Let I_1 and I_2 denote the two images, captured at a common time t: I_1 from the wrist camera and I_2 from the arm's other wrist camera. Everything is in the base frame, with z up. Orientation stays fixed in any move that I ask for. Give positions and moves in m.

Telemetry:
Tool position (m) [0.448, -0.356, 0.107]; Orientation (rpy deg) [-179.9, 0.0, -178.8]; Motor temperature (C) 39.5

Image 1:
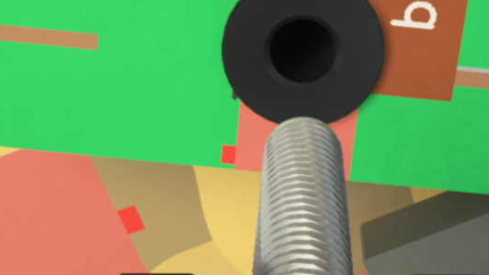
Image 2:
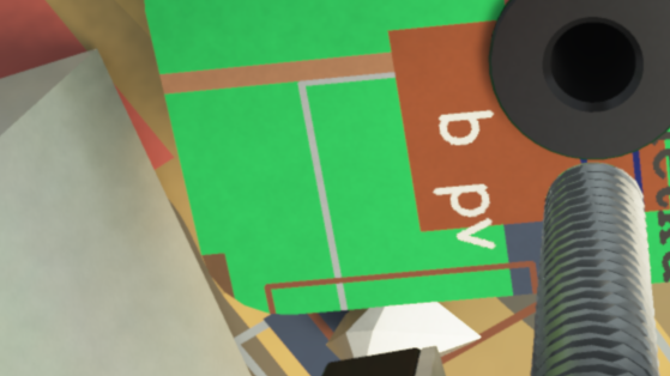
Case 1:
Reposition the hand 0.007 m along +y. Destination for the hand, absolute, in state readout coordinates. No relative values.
[0.448, -0.349, 0.107]
